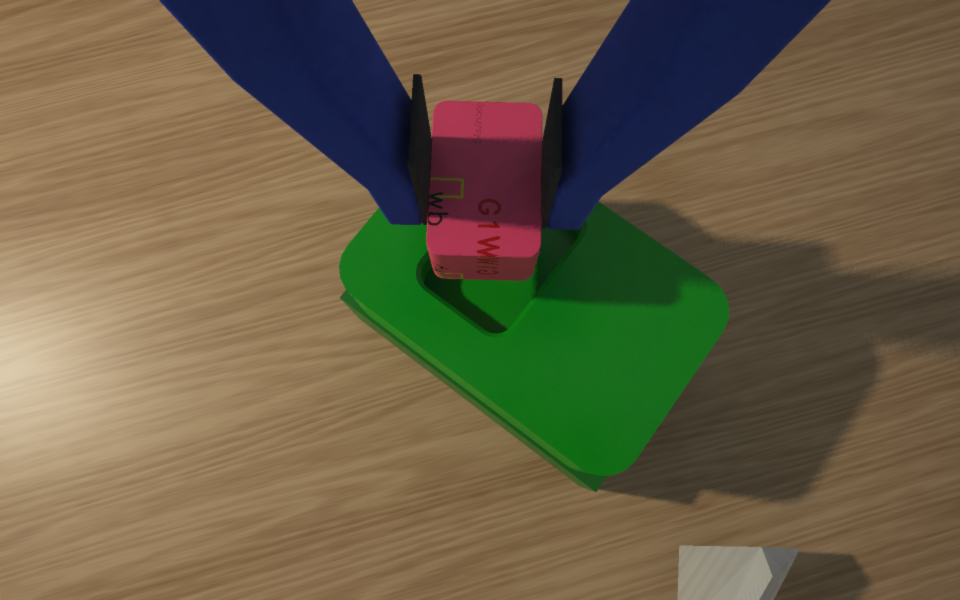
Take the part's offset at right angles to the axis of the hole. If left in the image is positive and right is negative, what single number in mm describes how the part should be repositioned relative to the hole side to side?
-5.6 mm

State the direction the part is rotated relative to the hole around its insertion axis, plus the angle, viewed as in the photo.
counterclockwise, 35.1°

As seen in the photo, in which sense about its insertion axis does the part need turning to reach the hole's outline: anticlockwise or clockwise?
clockwise

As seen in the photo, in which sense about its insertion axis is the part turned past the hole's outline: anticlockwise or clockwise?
anticlockwise

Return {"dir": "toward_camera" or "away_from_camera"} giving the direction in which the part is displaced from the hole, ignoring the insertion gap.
{"dir": "away_from_camera"}
